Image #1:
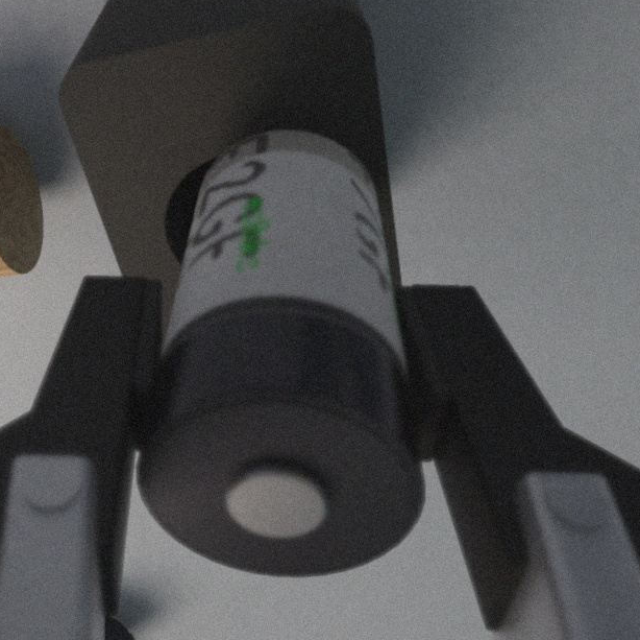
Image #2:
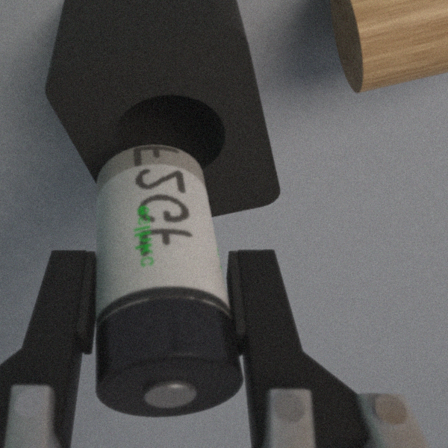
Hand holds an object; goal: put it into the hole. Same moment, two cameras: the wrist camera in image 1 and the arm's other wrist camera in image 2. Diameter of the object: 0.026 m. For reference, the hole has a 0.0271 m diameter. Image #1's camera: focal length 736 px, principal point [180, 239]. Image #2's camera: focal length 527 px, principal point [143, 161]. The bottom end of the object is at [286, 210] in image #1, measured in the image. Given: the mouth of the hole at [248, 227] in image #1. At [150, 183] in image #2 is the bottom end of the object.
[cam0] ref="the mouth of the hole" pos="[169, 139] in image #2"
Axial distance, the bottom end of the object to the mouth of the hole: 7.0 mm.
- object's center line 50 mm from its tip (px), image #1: [276, 495]
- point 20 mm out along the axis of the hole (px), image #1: [248, 305]
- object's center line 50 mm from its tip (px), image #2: [169, 390]
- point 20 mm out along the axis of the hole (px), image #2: [172, 202]
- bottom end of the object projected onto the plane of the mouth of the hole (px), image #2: [150, 163]
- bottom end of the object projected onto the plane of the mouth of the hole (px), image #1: [284, 186]

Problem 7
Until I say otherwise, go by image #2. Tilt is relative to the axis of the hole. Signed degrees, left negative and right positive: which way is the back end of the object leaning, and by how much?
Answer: +3.3°

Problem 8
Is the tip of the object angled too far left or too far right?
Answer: Too far left

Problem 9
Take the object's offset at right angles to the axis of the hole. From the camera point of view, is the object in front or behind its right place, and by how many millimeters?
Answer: Behind, 8 mm

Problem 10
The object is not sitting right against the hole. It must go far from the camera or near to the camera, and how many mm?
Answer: Near to the camera, by 8 mm.

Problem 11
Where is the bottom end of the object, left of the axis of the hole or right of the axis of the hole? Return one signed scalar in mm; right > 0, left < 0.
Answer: -5

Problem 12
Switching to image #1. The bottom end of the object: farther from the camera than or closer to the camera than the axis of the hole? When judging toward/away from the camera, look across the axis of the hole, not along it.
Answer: closer

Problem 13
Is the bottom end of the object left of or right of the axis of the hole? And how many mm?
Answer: right, 6 mm

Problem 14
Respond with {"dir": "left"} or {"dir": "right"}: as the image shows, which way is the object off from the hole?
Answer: {"dir": "right"}
